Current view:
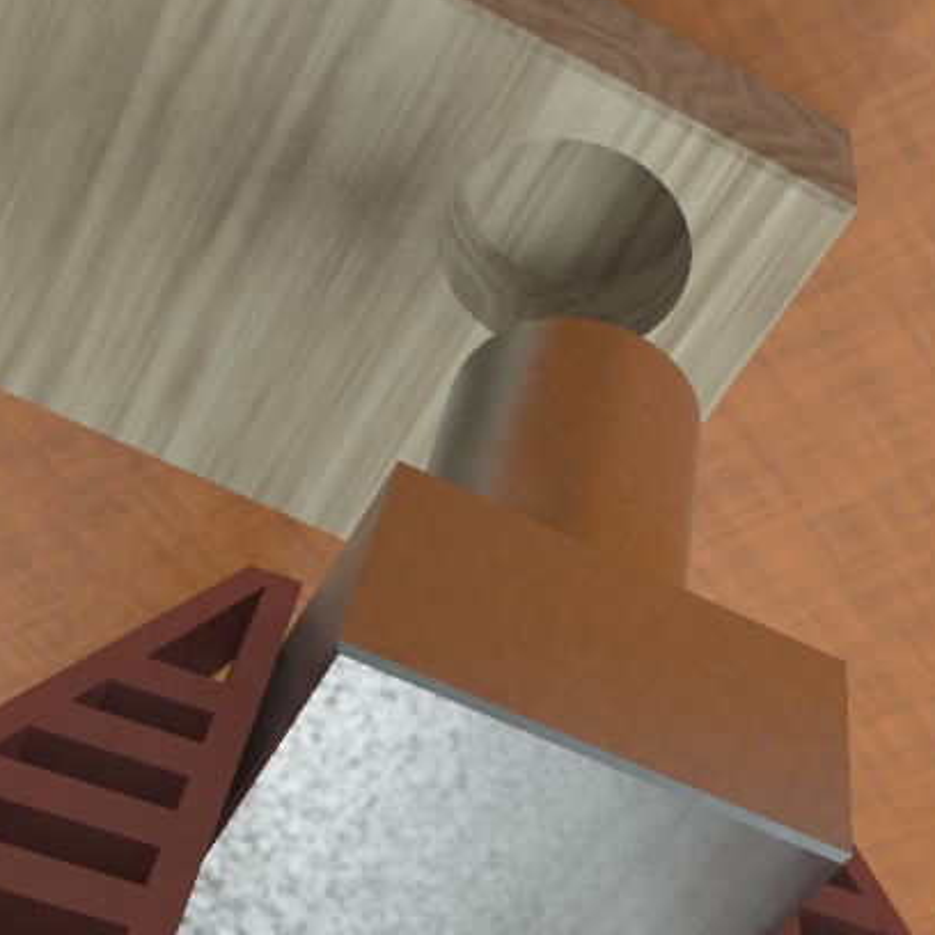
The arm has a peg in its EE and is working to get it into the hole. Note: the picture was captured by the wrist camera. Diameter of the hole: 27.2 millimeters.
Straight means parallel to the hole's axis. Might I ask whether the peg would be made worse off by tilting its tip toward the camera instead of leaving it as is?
Yes
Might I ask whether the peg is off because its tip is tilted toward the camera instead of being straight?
Yes
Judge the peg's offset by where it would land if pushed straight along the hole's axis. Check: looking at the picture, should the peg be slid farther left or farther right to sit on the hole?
Farther left
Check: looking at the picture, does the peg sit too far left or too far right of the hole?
Too far right
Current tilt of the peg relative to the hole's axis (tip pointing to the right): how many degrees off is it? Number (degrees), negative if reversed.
+1
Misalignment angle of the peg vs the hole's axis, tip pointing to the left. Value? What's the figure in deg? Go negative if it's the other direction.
-1
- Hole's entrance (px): (565, 251)
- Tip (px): (574, 420)
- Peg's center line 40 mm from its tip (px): (498, 803)
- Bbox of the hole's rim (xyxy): [439, 139, 690, 355]
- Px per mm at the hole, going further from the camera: 8.0
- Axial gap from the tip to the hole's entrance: 28 mm
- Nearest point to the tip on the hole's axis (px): (529, 414)
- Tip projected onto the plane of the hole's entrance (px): (603, 257)
